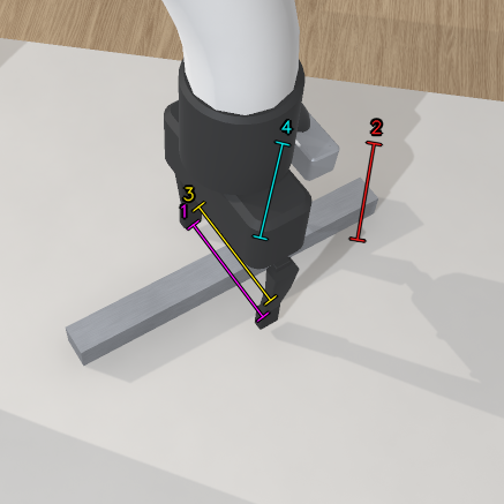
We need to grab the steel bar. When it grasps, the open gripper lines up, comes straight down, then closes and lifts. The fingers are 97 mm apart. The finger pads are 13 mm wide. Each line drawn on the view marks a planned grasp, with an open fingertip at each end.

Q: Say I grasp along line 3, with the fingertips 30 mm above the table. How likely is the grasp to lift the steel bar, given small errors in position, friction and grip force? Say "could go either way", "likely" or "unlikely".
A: unlikely
